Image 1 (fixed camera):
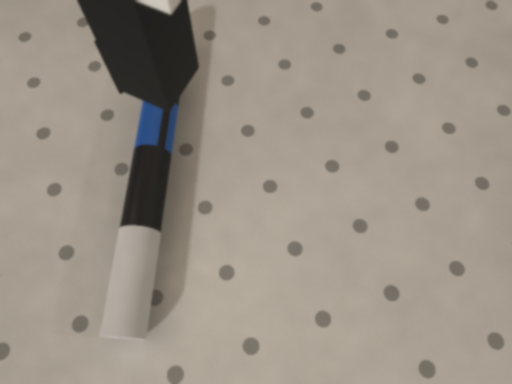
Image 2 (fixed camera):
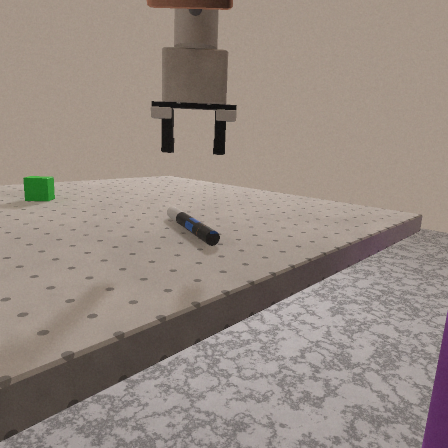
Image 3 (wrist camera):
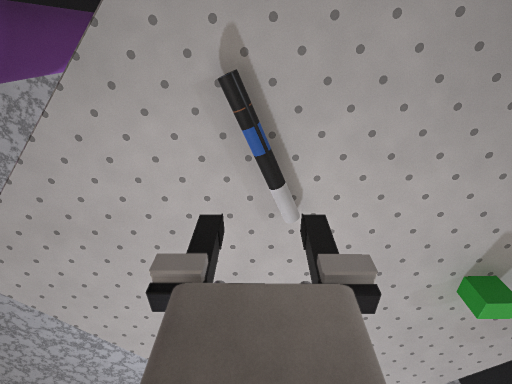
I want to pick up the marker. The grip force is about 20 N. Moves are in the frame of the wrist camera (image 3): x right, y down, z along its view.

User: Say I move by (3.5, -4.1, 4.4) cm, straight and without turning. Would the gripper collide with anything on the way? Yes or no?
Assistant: No
